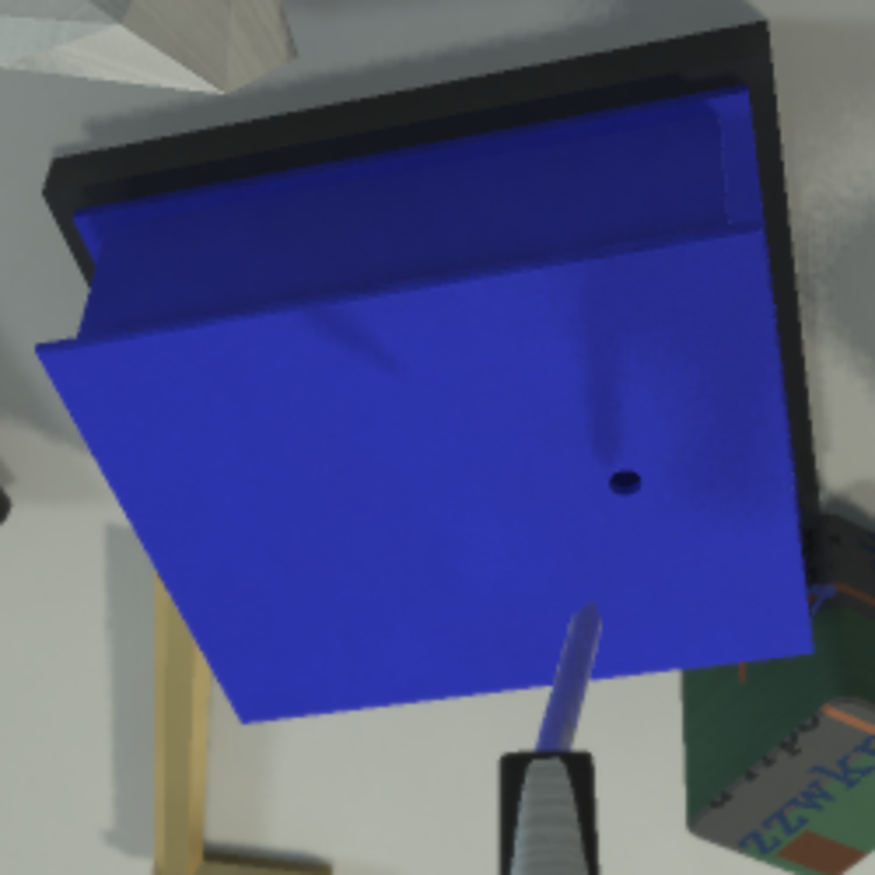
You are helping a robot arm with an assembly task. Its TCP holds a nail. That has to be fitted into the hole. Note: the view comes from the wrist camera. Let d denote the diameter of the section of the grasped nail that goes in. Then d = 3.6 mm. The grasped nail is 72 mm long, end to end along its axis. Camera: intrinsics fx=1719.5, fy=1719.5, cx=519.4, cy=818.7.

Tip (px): (592,601)
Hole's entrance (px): (625,483)
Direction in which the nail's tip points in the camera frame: [0.16, -0.56, 0.82]
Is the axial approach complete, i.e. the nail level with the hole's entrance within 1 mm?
No
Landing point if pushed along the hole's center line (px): (592,489)
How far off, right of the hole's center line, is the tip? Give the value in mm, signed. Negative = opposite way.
-4.0
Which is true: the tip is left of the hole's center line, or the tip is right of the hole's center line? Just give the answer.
Left
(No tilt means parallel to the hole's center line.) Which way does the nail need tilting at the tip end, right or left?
Left
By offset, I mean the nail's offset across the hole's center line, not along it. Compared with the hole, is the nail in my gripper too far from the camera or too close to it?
It's too far from the camera.
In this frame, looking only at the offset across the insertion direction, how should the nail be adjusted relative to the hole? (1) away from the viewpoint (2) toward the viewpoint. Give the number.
2
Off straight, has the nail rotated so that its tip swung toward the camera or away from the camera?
Away from the camera
